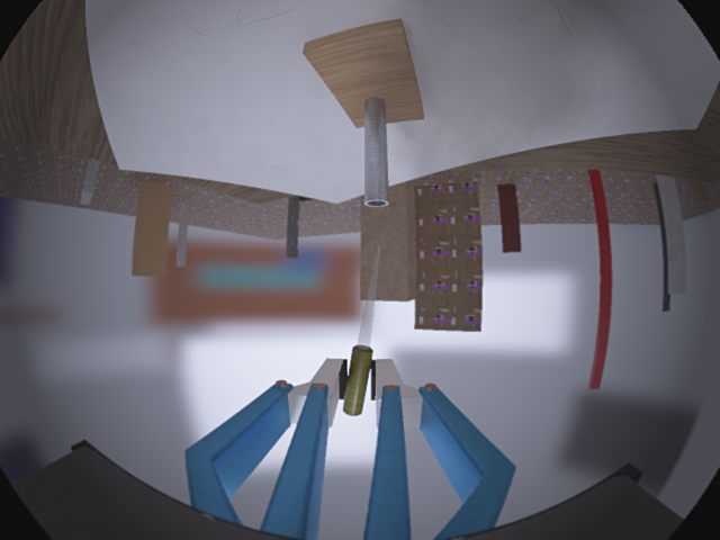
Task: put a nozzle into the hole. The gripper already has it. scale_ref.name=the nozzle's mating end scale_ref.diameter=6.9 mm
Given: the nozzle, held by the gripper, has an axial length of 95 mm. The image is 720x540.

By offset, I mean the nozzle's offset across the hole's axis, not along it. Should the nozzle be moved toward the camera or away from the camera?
toward the camera
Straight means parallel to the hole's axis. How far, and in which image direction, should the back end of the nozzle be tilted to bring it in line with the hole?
8° to the right
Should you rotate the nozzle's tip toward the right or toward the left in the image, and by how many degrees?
Toward the left, 8°
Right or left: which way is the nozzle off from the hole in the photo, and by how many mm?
Right, 1 mm
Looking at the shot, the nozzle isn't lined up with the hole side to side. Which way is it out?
Right
